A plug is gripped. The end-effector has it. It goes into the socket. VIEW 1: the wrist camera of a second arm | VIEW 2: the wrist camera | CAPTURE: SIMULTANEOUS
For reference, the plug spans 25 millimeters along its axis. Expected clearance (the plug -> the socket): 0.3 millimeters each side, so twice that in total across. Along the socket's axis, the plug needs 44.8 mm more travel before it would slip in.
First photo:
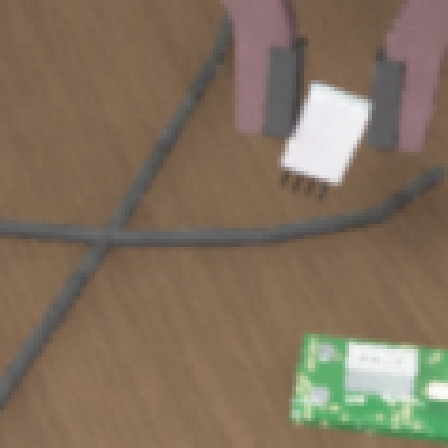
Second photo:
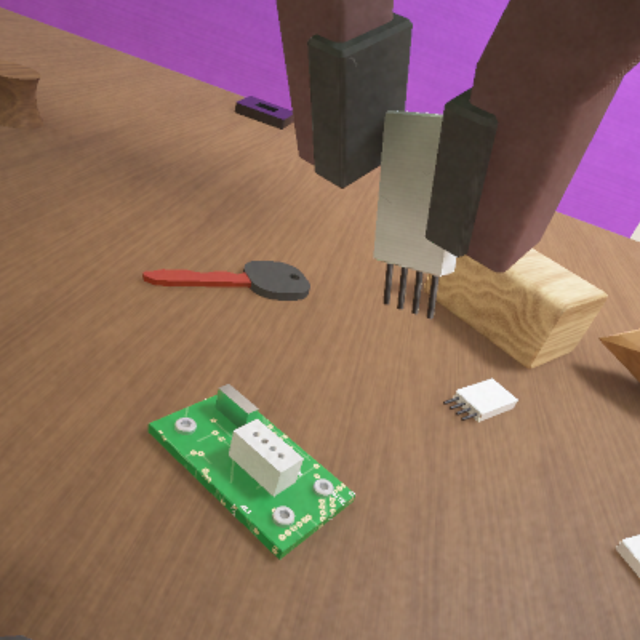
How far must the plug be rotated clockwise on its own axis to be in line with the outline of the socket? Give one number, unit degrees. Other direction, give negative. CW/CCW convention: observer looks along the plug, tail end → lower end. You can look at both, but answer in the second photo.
-1

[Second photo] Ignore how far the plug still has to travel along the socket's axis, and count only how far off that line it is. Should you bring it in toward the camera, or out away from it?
Out away from it

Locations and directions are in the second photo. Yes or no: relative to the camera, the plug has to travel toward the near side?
No

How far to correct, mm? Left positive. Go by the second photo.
15 mm

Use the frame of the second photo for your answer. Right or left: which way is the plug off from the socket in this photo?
It's off to the right.

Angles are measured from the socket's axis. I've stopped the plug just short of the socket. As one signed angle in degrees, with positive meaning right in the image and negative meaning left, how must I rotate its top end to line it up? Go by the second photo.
14°

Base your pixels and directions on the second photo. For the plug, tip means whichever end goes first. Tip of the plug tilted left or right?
Right

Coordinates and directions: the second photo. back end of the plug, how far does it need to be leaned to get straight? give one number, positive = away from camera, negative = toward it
-8°

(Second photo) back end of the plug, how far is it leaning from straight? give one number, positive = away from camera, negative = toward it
+8°
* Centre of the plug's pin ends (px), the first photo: [300, 192]
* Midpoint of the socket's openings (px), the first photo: [382, 359]
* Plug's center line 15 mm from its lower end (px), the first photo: [324, 138]
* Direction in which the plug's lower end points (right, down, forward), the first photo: [-0.25, 0.68, 0.69]
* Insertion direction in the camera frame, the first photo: [0.02, 0.73, 0.68]
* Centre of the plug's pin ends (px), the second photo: [407, 310]
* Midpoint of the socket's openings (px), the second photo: [268, 444]
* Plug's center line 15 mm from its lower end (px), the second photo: [420, 202]
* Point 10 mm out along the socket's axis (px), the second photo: [278, 409]
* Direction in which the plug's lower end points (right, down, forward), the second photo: [-0.07, 0.88, 0.47]
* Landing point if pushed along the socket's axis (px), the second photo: [328, 506]
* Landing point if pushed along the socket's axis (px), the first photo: [295, 343]

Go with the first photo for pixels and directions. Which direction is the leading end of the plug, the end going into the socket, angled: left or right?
left

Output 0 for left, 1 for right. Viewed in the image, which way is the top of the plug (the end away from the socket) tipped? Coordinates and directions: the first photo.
1
